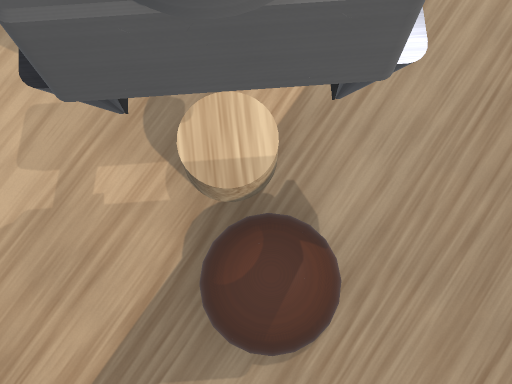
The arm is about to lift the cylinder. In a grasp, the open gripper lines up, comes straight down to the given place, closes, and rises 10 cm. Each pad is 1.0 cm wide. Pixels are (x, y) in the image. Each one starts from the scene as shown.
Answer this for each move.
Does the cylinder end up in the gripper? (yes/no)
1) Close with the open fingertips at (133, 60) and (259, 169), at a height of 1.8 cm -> no
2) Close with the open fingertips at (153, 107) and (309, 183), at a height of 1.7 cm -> yes
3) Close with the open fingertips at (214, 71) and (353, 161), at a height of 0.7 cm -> no
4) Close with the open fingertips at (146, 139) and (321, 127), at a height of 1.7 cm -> yes
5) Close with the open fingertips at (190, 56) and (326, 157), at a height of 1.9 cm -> no
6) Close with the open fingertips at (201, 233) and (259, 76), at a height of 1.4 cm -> yes
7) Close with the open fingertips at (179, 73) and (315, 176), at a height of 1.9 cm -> yes
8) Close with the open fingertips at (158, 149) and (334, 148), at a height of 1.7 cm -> yes
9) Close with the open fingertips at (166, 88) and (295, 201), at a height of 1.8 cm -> yes
